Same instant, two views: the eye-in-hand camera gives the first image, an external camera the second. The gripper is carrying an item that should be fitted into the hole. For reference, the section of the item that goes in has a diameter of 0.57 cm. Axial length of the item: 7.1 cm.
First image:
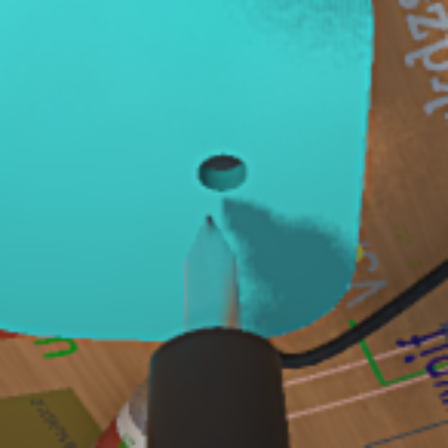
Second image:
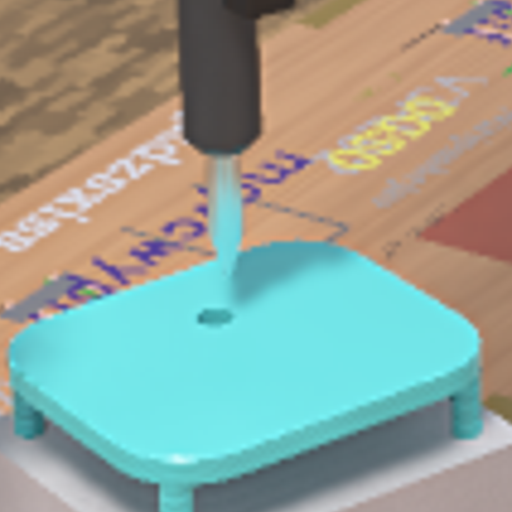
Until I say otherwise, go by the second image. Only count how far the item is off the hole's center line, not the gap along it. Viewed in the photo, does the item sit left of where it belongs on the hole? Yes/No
No
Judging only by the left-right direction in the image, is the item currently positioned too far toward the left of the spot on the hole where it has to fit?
No
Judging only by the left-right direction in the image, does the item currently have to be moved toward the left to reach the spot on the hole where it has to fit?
Yes
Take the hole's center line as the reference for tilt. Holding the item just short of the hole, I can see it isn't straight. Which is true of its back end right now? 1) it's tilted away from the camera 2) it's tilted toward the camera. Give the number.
1
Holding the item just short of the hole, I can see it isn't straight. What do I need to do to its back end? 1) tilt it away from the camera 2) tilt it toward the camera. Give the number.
2
